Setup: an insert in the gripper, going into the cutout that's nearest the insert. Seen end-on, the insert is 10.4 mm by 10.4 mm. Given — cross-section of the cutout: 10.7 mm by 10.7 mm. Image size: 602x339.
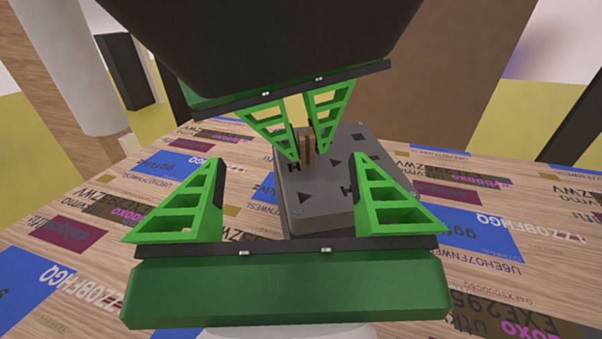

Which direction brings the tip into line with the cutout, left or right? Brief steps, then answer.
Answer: Tip at (306, 162), cutout at (294, 167)
Gap along the axis ≈ 3.6 mm
Pushed straight in, it lands at (306, 166)
Its miss has a component of 11.3 px right
Scale that way ≈ 1.25 px/mm
Offset = 11.3 / 1.25 = 9.0 mm
Answer: left

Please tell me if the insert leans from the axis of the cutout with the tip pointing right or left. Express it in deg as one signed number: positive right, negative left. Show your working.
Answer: Tip at (306, 162)
30 mm back along its center line: (306, 138)
If it were straight, that would be at (308, 130)
The difference has a component of 2.1 px left
At about 1.44 px/mm, that's 2.1 / 1.44 = 1.5 mm
Its back end leans asin(1.5 / 30) = 3° that way, so its tip points right
Answer: 3

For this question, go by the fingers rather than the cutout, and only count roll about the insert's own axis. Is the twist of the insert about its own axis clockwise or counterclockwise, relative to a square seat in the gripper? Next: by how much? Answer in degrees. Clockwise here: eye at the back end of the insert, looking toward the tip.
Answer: clockwise, 2°

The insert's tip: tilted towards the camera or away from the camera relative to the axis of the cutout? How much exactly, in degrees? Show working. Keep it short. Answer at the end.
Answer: If it were straight, the insert would be seen about 50° from end-on
It's seen about 34° from end-on
Its back end leans 50 - 34 = 16° towards the camera, so its tip points away from the camera
Answer: away, 16°
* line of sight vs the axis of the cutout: 49°
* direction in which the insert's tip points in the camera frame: [0.03, 0.53, 0.85]
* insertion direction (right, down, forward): [-0.02, 0.74, 0.67]
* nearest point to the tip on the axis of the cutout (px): (294, 163)
